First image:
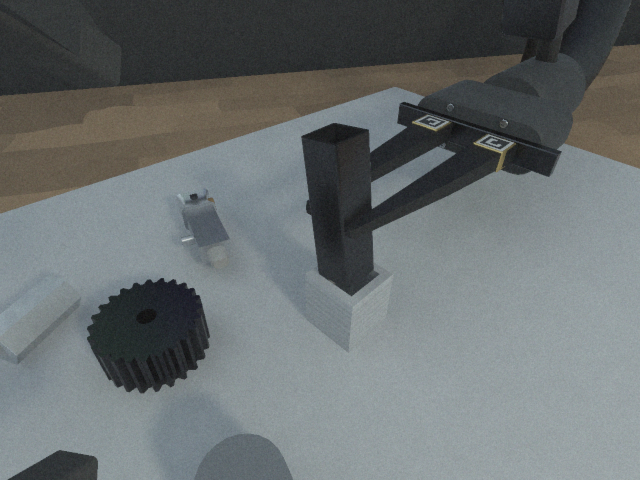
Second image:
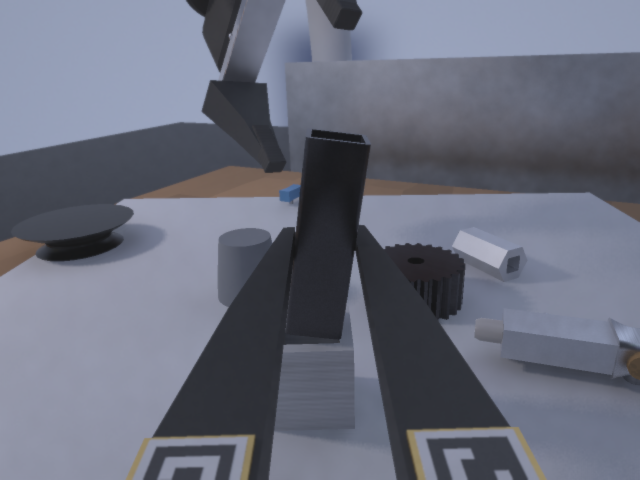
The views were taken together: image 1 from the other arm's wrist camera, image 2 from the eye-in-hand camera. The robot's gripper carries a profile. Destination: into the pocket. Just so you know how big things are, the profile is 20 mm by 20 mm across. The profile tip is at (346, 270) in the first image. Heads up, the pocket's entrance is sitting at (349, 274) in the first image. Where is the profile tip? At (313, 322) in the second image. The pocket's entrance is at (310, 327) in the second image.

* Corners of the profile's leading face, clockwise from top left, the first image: (317, 273), (344, 254), (375, 268), (347, 289)
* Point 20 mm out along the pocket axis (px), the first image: (351, 242)
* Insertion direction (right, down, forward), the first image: [-0.01, 0.78, 0.63]
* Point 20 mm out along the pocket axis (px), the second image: (307, 279)
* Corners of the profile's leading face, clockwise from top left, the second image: (288, 306), (339, 311), (341, 340), (284, 334)
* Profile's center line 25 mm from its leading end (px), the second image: (321, 260)
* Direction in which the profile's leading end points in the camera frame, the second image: [-0.11, 0.93, 0.36]
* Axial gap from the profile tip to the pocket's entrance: 1.7 mm
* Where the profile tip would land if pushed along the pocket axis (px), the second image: (314, 326)
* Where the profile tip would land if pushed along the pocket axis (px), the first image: (345, 273)
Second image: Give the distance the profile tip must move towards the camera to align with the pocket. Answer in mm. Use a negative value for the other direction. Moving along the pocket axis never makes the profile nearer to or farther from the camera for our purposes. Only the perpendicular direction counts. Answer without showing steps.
0.8
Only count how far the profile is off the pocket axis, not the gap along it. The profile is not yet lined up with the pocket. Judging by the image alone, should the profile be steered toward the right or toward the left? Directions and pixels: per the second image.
Toward the left
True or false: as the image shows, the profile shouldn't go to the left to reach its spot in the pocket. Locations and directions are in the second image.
False
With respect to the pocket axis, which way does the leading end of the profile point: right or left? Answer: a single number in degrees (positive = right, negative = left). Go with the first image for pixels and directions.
6.9
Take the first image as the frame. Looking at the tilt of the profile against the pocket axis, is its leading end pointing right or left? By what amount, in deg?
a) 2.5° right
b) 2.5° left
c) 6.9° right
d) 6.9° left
c
